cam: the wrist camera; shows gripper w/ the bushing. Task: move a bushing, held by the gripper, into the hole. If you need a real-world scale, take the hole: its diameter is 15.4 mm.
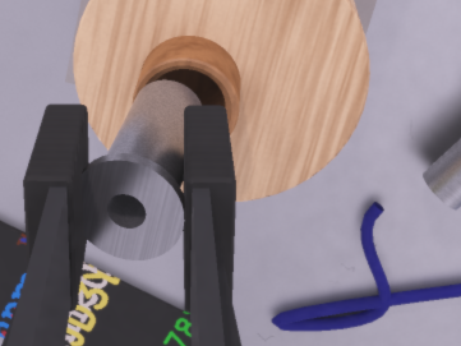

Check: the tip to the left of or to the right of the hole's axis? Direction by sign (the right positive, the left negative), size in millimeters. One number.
-3

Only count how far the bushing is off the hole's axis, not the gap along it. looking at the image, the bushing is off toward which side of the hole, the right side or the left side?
the left side

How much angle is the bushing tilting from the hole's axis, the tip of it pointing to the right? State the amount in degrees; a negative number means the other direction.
5

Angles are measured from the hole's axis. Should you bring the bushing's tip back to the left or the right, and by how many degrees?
The left, 5°

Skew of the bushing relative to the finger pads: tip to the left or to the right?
right

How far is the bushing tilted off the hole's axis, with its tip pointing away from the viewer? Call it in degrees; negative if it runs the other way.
-3

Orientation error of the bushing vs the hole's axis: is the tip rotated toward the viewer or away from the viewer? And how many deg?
toward, 3°

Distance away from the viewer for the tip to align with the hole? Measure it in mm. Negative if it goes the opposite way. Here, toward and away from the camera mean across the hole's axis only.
0

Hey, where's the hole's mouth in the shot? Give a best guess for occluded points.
(185, 108)

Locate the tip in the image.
(168, 112)

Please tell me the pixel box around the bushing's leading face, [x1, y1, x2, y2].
[134, 80, 203, 143]

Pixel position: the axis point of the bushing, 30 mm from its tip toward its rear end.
(127, 208)

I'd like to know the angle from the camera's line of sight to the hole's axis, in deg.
28°

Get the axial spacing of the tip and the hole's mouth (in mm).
3 mm

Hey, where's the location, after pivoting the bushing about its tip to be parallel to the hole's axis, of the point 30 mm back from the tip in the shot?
(147, 203)

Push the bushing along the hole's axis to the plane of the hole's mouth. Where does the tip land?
(170, 104)
